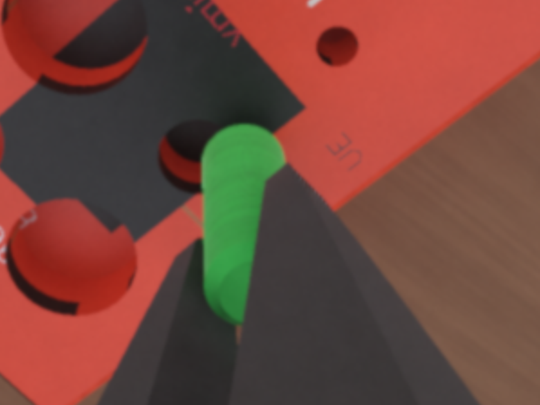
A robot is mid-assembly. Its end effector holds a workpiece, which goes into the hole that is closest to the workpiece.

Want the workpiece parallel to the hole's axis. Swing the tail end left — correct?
yes
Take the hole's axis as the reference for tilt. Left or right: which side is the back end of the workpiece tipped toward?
Right
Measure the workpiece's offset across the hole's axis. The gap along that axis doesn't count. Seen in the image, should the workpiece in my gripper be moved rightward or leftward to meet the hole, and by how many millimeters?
Leftward, 8 mm
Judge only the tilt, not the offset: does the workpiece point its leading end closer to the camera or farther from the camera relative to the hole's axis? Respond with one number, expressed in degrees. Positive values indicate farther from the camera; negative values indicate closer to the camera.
-2.5
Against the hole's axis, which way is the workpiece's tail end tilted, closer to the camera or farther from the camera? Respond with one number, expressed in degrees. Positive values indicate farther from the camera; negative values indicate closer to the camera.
2.5
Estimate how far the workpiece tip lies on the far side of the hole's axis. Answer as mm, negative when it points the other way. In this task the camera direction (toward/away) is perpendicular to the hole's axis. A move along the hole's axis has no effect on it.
-2
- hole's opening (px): (198, 157)
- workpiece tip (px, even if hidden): (243, 157)
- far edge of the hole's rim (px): (196, 194)
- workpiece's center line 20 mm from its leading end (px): (248, 213)
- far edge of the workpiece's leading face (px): (241, 183)
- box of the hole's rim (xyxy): [157, 119, 238, 194]
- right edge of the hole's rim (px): (238, 160)
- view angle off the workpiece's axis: 25.6°
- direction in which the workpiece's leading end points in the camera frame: [-0.05, -0.44, 0.89]
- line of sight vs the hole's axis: 23.0°
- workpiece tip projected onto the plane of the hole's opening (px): (243, 151)
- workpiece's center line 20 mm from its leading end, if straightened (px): (242, 208)
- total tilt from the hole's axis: 3.7°
